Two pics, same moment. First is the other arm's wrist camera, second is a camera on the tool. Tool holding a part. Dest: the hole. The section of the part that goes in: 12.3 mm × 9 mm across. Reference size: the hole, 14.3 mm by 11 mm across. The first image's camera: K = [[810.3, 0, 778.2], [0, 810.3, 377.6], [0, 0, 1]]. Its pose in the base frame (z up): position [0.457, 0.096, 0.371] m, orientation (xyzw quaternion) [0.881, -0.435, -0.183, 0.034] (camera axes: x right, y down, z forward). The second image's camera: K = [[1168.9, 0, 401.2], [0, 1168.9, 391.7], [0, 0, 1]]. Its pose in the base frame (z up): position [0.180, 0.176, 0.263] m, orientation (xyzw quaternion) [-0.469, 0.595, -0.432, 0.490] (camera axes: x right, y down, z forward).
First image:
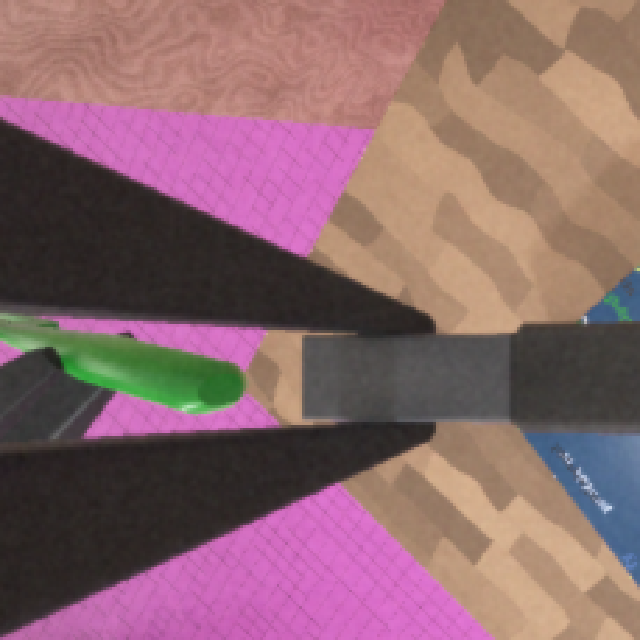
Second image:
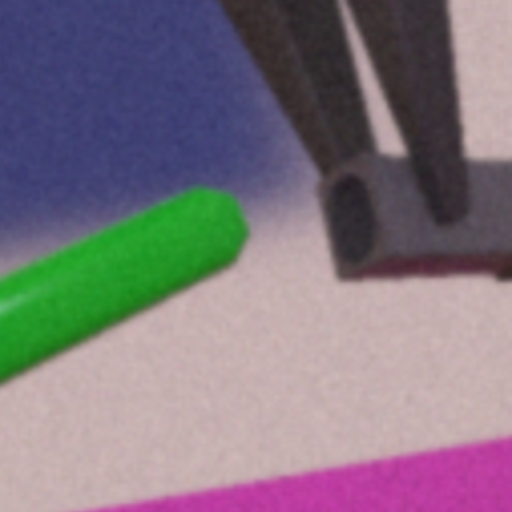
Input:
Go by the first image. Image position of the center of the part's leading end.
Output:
(221, 390)
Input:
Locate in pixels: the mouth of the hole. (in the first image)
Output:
(339, 378)
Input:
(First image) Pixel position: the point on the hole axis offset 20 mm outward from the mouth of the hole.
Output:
(236, 378)
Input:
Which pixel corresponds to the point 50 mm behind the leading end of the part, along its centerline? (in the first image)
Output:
(97, 356)
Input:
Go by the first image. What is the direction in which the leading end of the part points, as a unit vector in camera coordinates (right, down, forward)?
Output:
[0.86, 0.13, -0.50]
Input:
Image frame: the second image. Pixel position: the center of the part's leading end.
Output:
(234, 217)
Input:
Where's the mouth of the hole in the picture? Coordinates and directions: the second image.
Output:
(351, 218)
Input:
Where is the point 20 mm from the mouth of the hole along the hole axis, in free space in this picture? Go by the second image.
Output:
(246, 218)
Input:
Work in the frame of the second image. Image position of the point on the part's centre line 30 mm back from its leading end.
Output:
(55, 304)
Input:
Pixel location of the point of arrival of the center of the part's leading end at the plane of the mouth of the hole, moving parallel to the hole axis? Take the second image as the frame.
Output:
(360, 217)
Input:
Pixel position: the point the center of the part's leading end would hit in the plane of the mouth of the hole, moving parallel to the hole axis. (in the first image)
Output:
(341, 390)
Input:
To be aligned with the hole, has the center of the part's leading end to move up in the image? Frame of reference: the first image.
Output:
yes
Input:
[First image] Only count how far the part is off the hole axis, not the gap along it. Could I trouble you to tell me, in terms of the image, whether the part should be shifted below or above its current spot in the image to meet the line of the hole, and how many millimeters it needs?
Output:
Above, 2.1 mm
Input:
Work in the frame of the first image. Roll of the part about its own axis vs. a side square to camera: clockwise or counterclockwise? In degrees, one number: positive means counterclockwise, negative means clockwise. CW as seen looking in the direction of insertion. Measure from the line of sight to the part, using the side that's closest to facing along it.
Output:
-30.4
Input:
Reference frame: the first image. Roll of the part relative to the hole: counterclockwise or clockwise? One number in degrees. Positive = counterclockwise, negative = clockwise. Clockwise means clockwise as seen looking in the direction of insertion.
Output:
-14.6
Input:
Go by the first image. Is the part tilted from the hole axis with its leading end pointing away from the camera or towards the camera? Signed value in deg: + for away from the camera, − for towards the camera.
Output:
-20.6
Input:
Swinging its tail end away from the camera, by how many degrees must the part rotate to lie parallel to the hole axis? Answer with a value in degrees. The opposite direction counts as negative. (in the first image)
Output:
-20.6
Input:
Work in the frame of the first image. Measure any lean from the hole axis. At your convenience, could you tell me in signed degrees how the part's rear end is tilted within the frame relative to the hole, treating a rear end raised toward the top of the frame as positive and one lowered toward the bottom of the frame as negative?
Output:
+7.8°
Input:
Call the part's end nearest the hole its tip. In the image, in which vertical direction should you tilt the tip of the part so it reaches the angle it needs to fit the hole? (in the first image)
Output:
Up
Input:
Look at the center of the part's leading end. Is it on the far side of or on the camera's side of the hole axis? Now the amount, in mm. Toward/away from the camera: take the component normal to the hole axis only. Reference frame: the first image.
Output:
far side, 0.6 mm
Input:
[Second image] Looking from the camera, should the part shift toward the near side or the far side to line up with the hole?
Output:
Far side
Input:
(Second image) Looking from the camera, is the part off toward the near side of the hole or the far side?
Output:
Near side
